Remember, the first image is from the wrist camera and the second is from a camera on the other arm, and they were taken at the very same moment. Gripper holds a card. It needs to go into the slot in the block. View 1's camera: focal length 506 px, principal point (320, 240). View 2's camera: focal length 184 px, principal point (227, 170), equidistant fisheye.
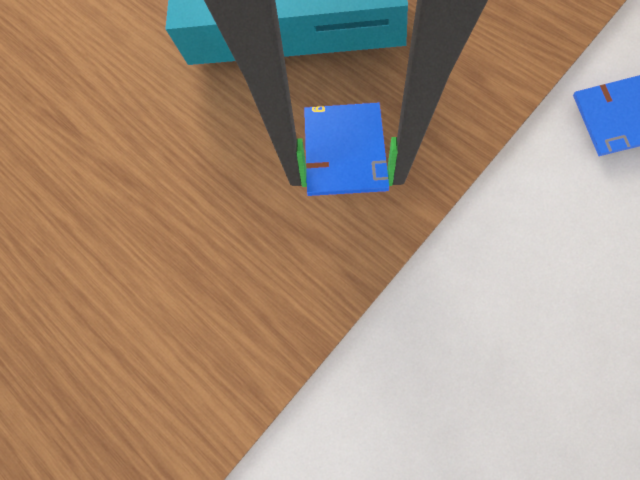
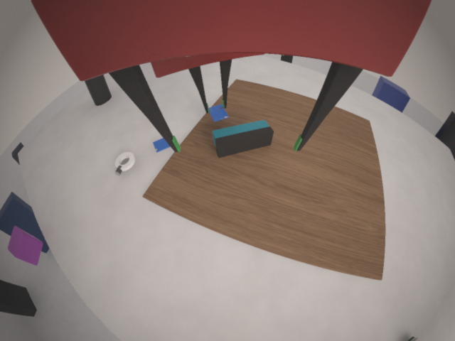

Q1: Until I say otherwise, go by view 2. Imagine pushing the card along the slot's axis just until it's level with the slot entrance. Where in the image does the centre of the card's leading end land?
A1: (227, 131)
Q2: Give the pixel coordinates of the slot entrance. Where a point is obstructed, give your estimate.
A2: (225, 131)
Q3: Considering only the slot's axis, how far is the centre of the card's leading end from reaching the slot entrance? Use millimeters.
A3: 30 mm
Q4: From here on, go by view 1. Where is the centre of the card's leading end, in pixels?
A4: (341, 106)
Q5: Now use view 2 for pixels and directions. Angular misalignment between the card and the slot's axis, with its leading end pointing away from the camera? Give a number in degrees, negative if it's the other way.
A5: 10
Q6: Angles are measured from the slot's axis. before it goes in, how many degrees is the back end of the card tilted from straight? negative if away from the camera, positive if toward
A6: +10°
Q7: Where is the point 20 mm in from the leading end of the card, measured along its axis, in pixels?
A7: (217, 111)
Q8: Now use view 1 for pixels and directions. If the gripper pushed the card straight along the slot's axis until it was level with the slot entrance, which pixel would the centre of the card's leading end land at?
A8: (340, 28)
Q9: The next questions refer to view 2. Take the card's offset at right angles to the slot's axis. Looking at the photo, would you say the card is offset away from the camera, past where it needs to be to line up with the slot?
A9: Yes
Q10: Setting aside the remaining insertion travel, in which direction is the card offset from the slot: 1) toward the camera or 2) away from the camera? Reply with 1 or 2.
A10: 2
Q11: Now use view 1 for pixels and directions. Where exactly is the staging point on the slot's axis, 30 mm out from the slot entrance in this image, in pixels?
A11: (353, 104)
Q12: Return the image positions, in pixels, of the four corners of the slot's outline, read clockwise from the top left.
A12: (314, 26), (388, 19), (388, 25), (315, 32)
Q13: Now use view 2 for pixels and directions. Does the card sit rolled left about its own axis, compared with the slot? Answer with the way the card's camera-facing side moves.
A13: Yes
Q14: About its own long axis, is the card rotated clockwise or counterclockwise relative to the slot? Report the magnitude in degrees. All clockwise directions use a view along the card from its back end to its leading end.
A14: 5° clockwise
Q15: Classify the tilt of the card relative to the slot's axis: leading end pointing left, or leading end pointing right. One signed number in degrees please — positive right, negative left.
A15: 0
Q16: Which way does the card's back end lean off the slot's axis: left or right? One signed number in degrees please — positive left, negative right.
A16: 0
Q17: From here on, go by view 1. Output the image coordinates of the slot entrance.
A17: (351, 25)
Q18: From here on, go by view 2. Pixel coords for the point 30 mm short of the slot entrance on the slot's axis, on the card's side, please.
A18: (219, 119)
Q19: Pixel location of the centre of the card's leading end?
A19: (221, 119)
